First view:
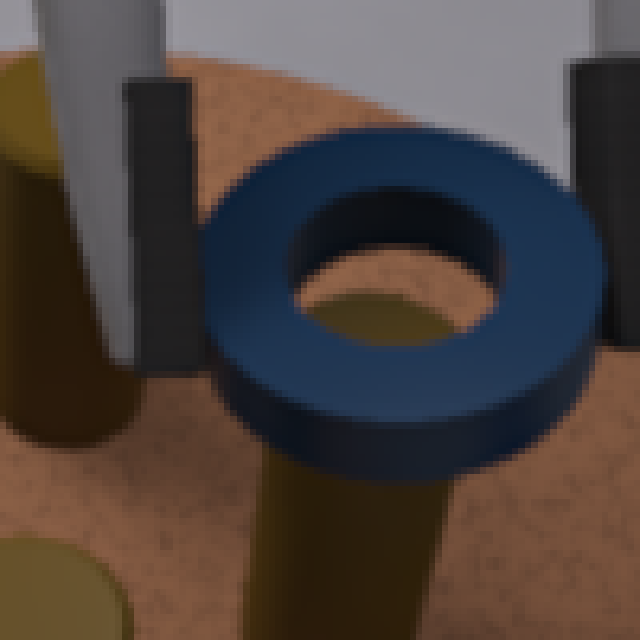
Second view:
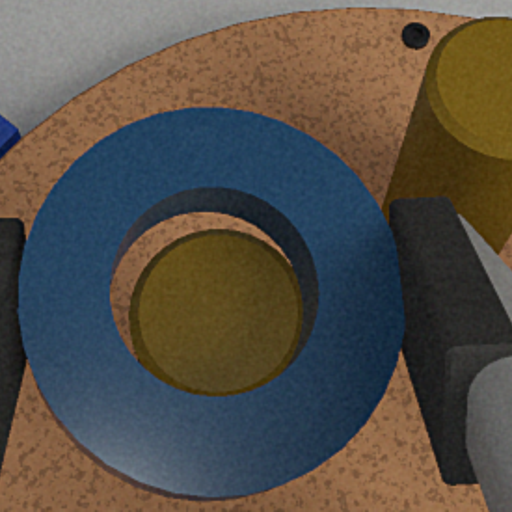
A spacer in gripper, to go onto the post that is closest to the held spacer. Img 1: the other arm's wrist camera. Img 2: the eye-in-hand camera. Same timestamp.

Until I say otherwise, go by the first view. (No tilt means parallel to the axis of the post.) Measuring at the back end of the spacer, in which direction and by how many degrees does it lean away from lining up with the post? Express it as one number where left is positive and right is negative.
+8°

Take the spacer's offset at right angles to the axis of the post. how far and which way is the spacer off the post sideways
1 mm right

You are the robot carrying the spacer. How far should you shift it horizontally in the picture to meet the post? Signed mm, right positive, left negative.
-1 mm

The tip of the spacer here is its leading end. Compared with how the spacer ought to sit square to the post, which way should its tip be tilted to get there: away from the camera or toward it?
Away from the camera

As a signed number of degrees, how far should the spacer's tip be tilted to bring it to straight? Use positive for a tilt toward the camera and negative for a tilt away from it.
-2°

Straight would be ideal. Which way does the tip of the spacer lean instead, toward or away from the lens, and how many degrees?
Toward the lens, 2°

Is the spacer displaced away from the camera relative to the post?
Yes

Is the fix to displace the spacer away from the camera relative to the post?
No

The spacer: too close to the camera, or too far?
Too far
